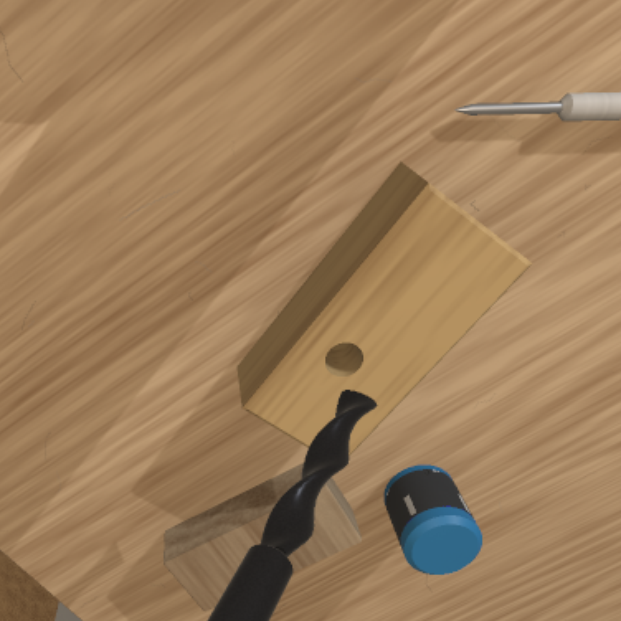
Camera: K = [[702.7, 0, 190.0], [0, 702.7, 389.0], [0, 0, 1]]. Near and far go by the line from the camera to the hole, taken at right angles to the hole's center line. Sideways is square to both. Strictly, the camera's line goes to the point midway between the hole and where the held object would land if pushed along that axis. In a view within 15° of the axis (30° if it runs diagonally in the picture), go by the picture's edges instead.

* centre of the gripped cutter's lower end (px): (359, 399)
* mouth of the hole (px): (344, 359)
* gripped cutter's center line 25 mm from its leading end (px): (326, 458)
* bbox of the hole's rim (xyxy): [325, 342, 363, 376]
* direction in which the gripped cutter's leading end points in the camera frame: [0.47, -0.53, 0.71]
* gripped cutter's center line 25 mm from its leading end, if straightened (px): (382, 454)
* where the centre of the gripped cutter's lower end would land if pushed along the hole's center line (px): (342, 359)
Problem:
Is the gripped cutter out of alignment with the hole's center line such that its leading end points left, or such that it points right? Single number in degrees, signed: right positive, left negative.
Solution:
28.3
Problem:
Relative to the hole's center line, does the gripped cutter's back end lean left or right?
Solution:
left
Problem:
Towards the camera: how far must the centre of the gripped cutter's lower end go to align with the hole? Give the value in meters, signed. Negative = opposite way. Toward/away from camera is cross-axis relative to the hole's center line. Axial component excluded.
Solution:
-0.0005
